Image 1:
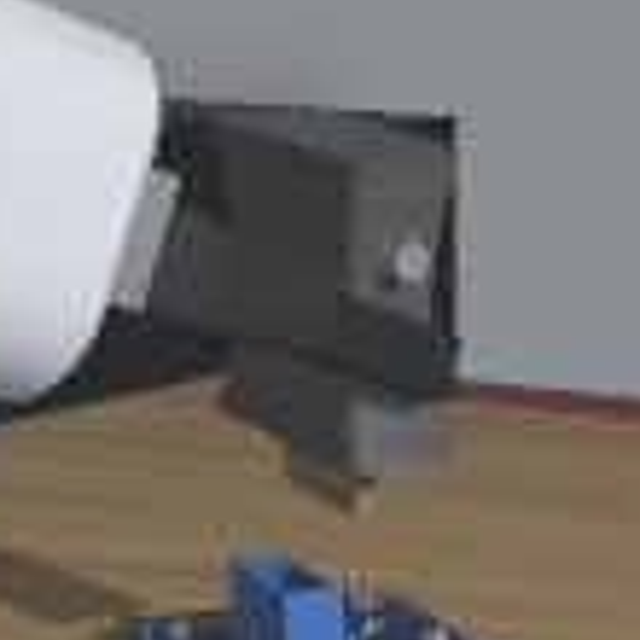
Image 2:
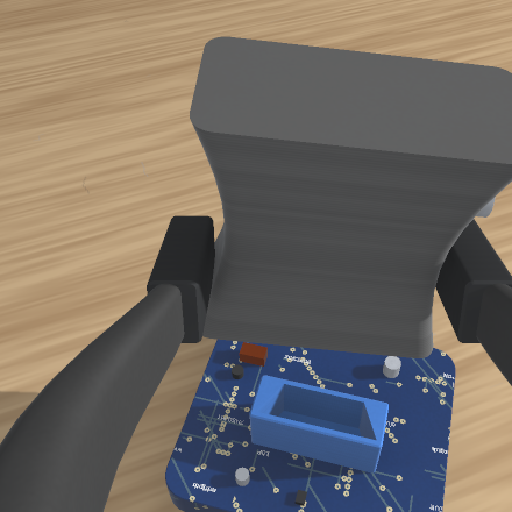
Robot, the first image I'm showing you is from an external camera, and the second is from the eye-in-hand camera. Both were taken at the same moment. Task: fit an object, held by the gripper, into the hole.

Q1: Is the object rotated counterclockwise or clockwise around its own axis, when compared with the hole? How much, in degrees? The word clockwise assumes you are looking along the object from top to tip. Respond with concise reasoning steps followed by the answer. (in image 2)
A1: Across its tip, its midline runs from (260, 329) to (355, 338)
Matched to the hole, that would run from (262, 321) to (354, 346)
So it's rolled about 12° counterclockwise
Answer: Counterclockwise, 12°
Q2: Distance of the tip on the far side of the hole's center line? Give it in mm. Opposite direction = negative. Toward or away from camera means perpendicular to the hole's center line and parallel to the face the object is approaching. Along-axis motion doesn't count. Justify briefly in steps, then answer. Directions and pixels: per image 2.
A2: Image 2: tip at (308, 333), hole at (319, 409)
Image 1: tip at (334, 498), hole at (285, 574)
Let g be the gap along the axis, d the offset away from image 2's camera, and s the offset to the right in image 2
s ≈ -4.2 mm
In image 2 it looks 17.5 mm out along the axis: 0.48 g + 0.88 d + 0.02 s = 17.5
In image 1 it looks 14.6 mm out along the axis: 0.97 g + 0.11 d - 0.2 s = 14.6
Solving: g = 12.7 mm, d = 13.1 mm
Answer: 13.1
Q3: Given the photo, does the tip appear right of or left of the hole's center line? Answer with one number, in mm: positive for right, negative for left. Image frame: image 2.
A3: -4.2
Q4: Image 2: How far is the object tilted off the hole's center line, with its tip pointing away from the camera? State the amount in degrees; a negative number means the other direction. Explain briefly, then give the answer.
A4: If it were straight, the object would be seen about 35° from end-on
It's seen about 32° from end-on
Its top leans 35 - 32 = 3° towards the camera, so its tip points away from the camera
Answer: 3
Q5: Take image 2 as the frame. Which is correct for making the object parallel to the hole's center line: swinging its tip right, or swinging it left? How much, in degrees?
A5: Right, 5°
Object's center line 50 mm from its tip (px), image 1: (333, 247)
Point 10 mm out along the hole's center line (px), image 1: (284, 523)
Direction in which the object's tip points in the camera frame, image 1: [-0.04, 0.95, 0.31]
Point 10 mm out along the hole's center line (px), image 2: (321, 388)
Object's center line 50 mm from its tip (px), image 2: (341, 192)
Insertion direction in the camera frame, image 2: [0.00, 0.67, 0.74]
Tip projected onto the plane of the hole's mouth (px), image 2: (306, 362)
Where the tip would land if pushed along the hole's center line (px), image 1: (334, 561)
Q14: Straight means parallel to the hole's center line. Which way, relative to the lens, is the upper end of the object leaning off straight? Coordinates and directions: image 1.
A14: Toward the lens
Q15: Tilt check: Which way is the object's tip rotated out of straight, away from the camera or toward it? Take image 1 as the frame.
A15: The tip is rotated 6° away from the camera.
